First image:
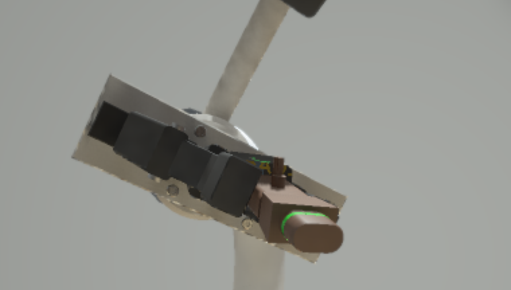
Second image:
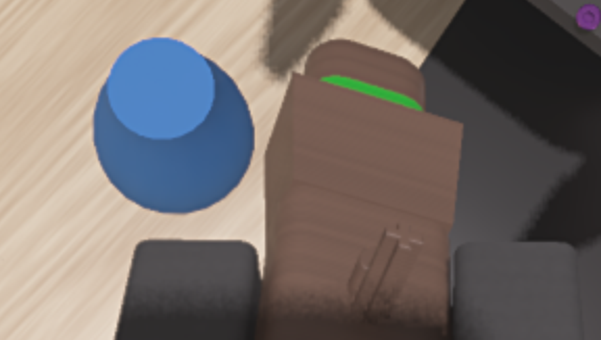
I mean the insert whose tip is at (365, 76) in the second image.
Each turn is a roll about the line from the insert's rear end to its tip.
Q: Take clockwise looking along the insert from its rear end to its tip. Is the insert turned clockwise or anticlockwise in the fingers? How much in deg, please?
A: clockwise, 20.2 degrees
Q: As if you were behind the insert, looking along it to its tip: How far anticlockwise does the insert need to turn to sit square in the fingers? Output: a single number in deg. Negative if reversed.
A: 20.2
